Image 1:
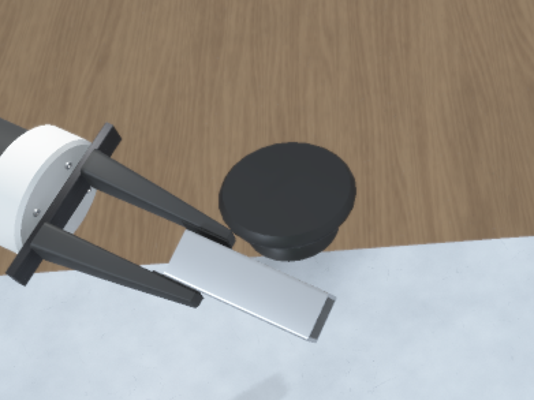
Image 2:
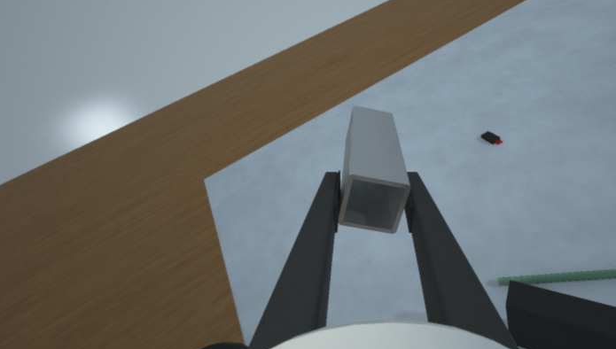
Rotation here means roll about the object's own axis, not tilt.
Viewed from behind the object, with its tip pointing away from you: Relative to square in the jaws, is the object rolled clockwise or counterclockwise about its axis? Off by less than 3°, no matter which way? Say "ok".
Clockwise
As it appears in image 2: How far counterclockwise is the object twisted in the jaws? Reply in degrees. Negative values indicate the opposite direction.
-12
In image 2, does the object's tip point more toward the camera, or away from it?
Away
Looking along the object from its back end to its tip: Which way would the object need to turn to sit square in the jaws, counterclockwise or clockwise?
Counterclockwise
